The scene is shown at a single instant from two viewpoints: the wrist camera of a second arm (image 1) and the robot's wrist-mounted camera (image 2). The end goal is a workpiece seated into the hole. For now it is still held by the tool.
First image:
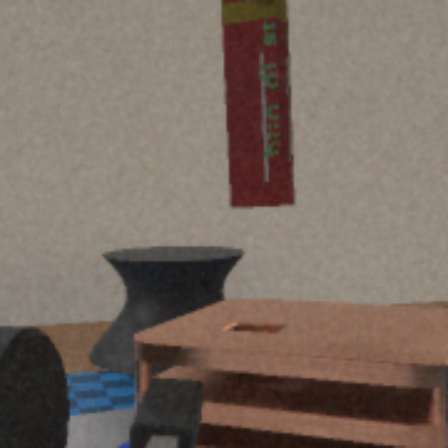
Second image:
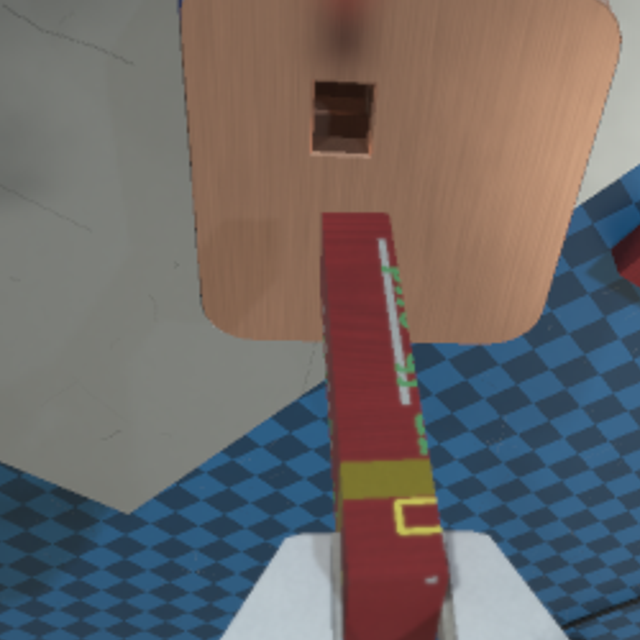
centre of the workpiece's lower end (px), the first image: (263, 206)
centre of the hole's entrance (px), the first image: (255, 327)
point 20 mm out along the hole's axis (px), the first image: (254, 263)
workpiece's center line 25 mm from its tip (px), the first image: (259, 123)
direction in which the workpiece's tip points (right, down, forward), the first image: [0.05, 0.99, 0.14]
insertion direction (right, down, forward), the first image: [0.02, 0.98, 0.19]
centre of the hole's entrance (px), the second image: (342, 120)
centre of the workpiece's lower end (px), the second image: (353, 250)
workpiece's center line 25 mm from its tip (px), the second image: (364, 349)
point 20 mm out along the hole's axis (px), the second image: (345, 179)
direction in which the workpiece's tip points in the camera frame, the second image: [-0.14, -0.67, 0.73]
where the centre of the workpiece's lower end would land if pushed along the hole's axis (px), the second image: (347, 130)
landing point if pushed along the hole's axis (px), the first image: (263, 327)
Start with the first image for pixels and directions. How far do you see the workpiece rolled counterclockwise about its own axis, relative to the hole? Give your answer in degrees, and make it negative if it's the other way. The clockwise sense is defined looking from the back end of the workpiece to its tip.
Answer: 1
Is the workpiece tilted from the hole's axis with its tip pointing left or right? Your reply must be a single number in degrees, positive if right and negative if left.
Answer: 2
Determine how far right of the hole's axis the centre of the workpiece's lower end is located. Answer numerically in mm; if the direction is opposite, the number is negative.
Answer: 3
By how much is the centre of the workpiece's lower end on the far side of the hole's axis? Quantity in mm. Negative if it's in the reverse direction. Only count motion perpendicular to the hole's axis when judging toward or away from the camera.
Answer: 0
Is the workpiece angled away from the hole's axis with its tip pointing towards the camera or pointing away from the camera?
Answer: towards
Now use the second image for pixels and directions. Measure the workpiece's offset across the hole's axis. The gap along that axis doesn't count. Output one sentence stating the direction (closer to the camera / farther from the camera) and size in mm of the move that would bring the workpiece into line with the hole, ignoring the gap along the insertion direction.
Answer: Move it 2 mm closer to the camera.
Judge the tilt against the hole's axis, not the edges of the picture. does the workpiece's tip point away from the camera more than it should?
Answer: yes
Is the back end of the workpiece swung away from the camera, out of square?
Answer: No
